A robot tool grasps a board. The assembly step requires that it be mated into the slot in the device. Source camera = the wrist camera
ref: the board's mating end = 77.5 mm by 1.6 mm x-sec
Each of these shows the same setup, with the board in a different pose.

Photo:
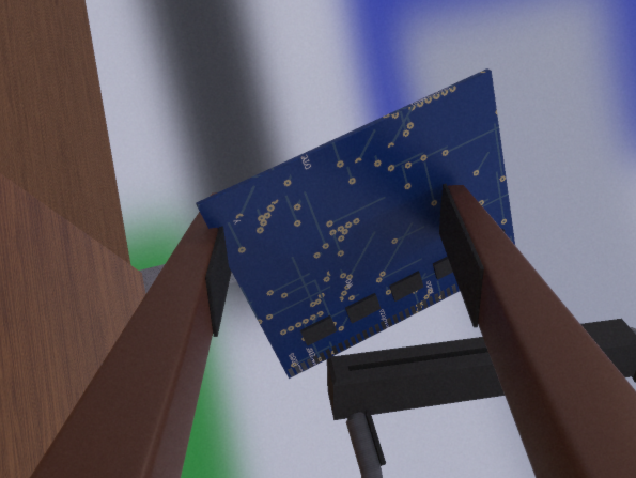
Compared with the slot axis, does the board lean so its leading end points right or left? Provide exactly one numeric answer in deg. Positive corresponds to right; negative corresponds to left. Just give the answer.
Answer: 13.1
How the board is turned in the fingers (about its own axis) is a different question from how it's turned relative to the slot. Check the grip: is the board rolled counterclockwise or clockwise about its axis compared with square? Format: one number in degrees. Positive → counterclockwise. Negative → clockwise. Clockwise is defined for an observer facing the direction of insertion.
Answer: 19.6
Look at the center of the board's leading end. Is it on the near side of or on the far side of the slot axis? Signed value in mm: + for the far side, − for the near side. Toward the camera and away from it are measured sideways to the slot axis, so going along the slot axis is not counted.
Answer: -8
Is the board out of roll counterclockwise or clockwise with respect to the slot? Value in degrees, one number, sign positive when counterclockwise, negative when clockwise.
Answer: 10.6
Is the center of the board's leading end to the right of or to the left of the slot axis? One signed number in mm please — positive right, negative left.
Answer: -20
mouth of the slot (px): (469, 352)

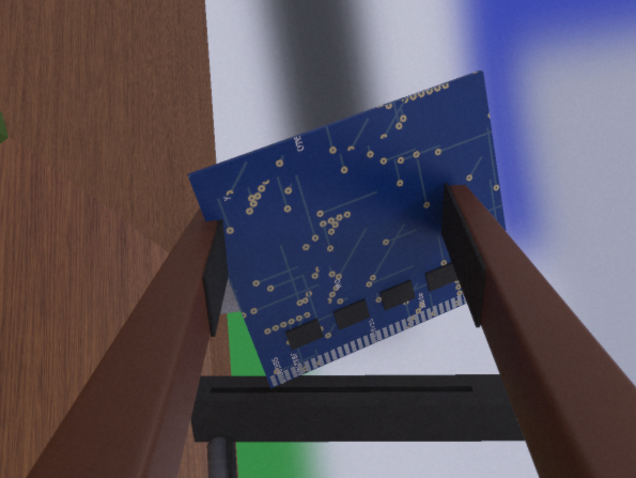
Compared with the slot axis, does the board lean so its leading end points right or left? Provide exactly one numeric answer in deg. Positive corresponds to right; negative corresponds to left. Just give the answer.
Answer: 12.9
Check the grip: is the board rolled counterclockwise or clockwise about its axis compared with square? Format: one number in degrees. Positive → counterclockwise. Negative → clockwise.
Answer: 17.1
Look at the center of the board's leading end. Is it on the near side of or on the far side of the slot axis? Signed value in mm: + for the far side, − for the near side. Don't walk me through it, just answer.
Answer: 4
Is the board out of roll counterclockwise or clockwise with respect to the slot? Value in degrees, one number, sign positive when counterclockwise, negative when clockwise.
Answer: 19.7
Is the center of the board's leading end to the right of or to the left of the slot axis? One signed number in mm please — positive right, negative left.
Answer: 16
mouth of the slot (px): (340, 389)

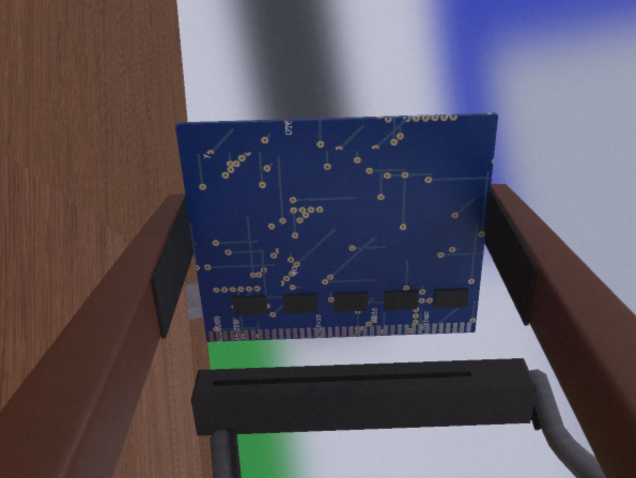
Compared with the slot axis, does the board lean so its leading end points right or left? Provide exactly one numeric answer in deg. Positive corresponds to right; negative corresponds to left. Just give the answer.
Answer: 0.0
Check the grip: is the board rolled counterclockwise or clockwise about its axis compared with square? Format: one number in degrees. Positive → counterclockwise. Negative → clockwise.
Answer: 0.0
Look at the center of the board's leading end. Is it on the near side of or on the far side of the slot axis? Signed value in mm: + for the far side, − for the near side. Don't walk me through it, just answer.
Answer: 0
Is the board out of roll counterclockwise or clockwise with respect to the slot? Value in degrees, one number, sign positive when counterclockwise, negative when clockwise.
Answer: 0.0
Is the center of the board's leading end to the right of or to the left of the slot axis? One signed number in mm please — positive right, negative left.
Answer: 0
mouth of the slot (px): (342, 378)

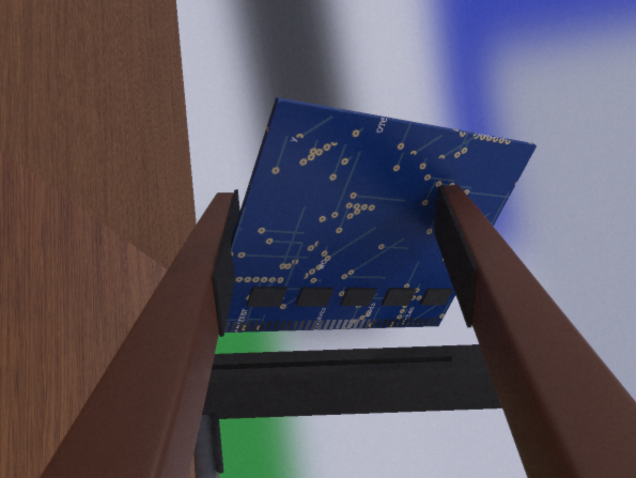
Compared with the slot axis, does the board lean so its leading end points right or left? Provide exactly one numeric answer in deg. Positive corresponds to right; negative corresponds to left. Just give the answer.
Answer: -20.4
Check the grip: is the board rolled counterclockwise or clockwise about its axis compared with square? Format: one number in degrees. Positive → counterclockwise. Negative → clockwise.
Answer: 22.0
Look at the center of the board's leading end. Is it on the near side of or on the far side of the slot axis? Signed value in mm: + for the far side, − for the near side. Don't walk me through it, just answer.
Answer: -2
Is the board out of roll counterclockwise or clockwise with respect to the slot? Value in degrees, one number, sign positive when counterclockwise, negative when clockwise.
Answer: 22.3
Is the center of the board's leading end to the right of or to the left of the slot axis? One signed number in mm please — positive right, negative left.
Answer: 3
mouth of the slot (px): (323, 363)

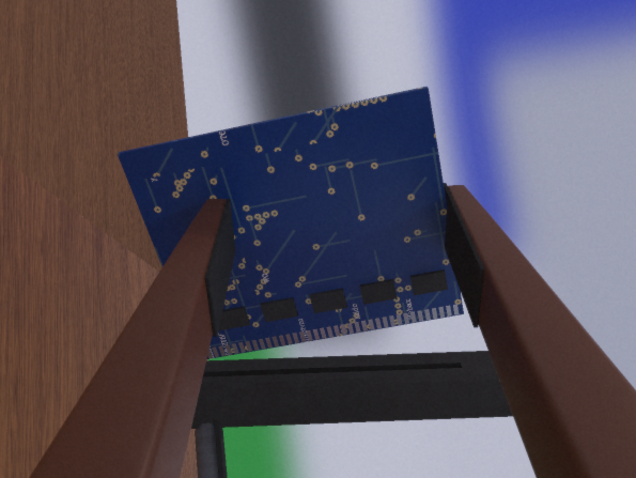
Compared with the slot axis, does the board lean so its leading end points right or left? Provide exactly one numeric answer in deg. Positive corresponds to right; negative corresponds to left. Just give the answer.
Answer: 11.3
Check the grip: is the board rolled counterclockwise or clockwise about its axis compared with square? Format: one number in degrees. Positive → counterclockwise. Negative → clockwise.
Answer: -2.0
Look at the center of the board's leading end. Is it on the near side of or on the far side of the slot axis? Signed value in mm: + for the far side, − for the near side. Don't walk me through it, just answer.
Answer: 0
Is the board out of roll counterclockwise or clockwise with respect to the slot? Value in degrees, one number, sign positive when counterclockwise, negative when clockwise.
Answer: -1.9
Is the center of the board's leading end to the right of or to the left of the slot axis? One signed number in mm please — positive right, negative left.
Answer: 0
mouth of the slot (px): (329, 369)

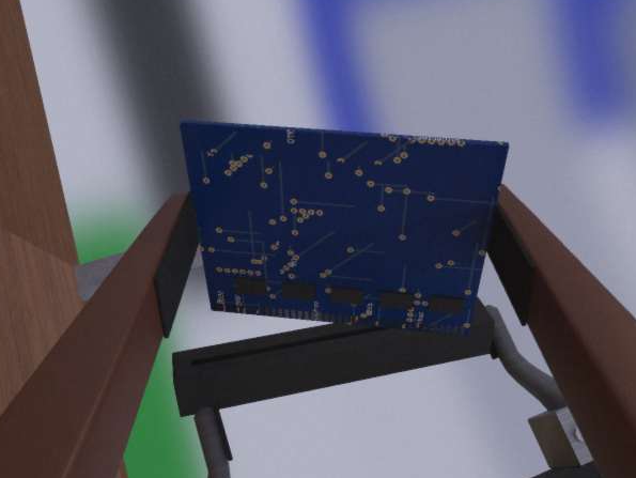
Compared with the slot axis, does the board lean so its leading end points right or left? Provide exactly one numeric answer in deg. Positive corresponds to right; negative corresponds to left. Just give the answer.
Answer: -0.8
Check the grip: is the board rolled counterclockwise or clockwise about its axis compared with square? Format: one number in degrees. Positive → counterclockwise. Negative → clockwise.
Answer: -8.9
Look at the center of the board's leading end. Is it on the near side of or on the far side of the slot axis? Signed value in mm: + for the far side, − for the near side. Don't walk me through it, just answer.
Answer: -2
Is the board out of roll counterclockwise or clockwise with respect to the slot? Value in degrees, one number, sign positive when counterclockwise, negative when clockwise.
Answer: -21.4
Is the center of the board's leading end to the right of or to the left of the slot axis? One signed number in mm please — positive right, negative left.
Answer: 6
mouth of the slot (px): (318, 339)

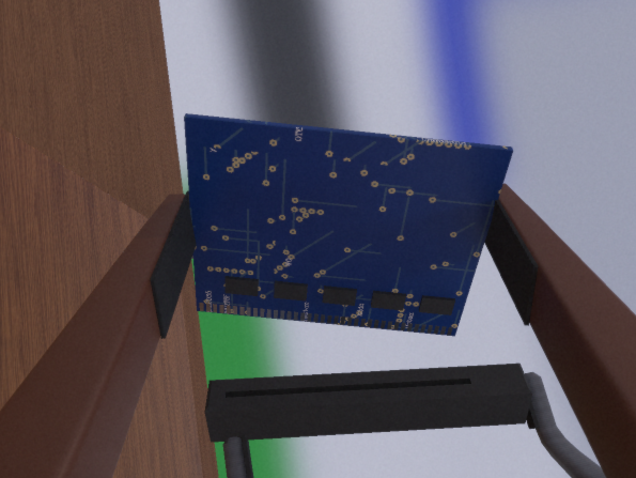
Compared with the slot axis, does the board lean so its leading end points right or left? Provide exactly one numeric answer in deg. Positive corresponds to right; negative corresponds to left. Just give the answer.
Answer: -5.9
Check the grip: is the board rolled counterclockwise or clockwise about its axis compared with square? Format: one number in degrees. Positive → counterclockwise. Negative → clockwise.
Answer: -4.7
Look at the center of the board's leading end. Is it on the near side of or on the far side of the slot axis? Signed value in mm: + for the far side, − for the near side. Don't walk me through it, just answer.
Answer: 4
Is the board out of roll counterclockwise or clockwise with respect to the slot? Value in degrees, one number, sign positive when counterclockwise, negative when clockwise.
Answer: -6.0
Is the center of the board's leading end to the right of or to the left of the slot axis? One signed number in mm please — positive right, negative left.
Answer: -6
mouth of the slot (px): (348, 387)

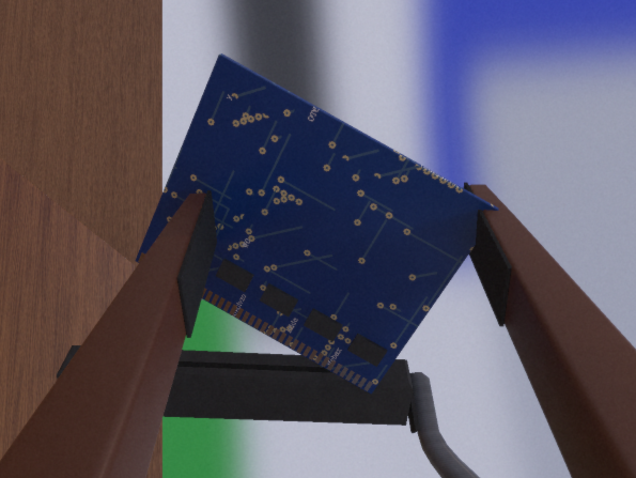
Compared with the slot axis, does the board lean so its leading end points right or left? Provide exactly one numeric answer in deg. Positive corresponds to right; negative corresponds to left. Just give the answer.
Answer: -21.4
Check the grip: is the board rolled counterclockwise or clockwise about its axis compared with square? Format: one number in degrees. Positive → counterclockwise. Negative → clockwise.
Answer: -15.4
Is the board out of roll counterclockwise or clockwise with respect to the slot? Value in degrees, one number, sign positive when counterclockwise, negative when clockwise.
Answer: -15.2
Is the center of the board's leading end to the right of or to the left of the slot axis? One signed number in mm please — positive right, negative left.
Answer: 10
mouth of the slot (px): (218, 365)
